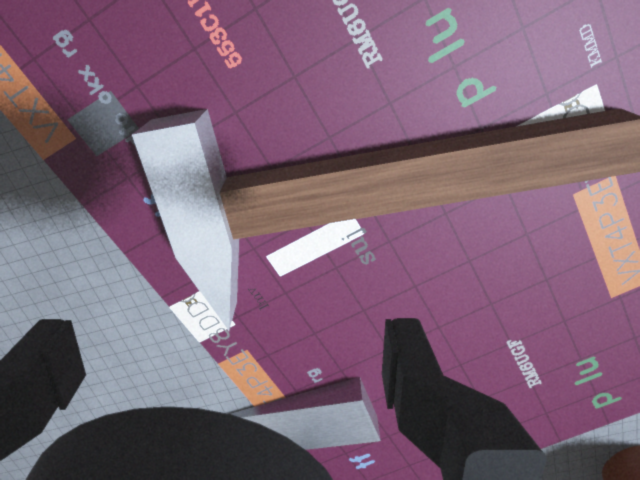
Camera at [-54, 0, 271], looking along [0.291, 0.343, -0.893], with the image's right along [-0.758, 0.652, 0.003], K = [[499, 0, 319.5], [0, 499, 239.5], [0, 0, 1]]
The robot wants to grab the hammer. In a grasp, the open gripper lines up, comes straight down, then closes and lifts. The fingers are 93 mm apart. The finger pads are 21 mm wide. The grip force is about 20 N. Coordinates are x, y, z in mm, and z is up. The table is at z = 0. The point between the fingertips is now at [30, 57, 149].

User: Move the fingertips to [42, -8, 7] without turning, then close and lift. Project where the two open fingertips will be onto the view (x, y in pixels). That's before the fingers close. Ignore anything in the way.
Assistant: [79, 110] and [257, 110]

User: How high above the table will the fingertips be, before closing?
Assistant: 7 mm

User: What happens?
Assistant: It swings in the fingers, since they grip too far from its center of mass.

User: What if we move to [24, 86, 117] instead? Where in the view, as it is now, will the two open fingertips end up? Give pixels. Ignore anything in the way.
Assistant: [186, 331] and [430, 330]

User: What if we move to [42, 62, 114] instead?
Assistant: [109, 312] and [354, 312]

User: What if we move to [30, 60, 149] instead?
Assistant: [85, 352] and [386, 351]

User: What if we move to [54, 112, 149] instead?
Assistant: [161, 474] and [421, 473]

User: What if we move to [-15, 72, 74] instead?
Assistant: [247, 199] and [466, 199]

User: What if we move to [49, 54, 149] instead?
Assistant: [33, 372] and [328, 372]

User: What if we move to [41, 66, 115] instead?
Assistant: [118, 318] and [363, 318]

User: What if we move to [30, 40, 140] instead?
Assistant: [45, 296] and [346, 295]
